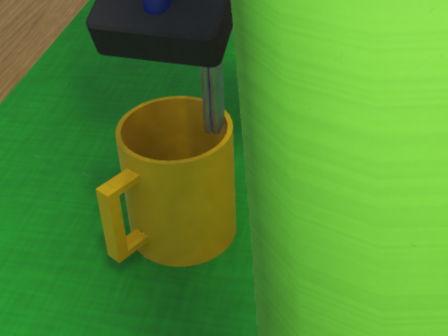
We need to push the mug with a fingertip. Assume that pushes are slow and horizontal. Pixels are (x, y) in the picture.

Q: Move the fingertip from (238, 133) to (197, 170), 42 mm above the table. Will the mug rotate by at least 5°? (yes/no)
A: no
